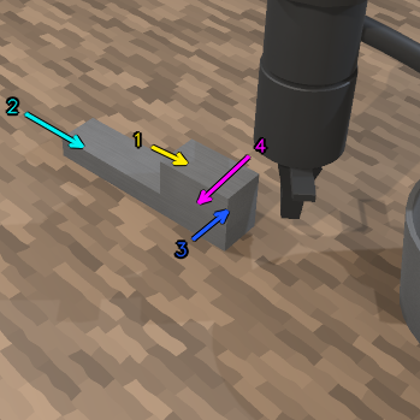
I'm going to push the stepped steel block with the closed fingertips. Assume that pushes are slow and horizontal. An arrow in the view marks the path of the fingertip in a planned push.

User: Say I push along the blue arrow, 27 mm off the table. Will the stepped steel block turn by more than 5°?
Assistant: Yes
